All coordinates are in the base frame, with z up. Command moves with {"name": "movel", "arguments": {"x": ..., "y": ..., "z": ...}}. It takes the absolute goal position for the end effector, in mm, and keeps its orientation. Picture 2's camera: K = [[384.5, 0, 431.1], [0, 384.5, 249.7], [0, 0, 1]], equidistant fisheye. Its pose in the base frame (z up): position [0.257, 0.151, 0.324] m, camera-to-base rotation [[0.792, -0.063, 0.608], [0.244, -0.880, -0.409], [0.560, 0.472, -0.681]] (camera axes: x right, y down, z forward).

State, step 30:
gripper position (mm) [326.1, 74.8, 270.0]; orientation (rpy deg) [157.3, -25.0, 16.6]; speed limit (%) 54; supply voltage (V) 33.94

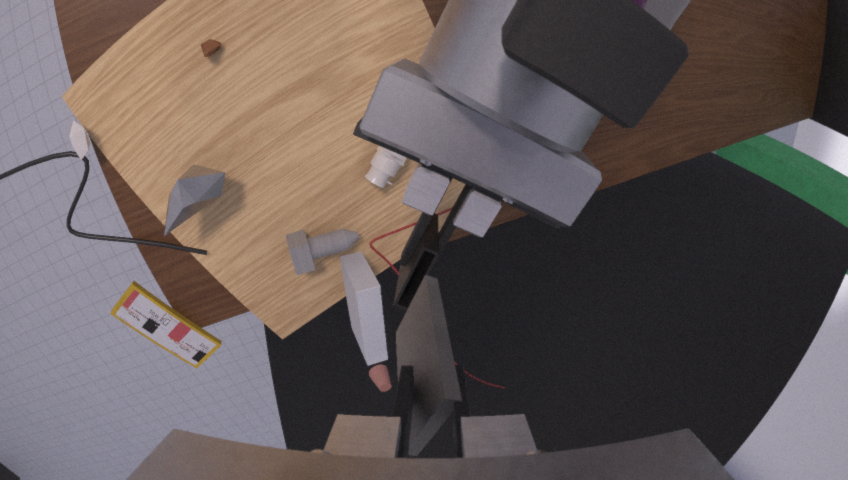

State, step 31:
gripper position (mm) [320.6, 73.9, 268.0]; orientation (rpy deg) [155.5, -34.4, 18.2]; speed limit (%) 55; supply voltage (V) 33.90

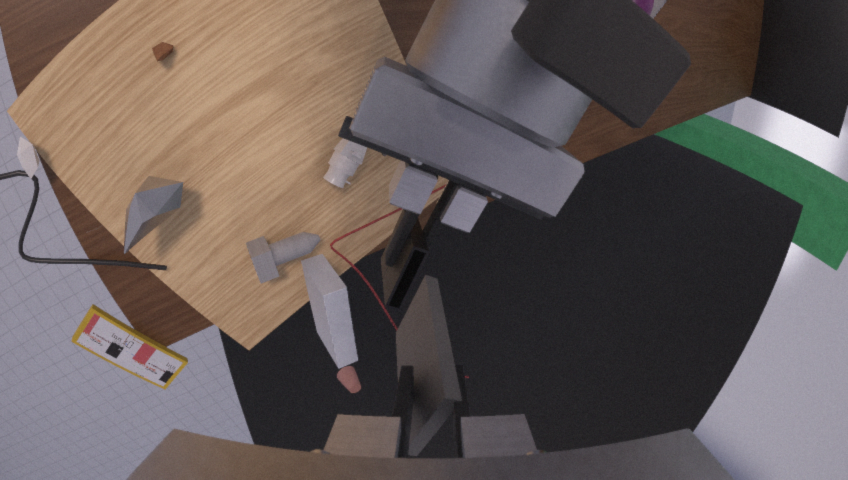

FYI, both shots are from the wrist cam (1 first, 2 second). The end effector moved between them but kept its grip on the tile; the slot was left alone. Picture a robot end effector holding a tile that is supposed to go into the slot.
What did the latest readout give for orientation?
[155.5, -34.4, 18.2]
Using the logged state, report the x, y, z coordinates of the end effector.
[320.6, 73.9, 268.0]
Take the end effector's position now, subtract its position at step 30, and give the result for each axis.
[-5.5, -0.9, -2.0]
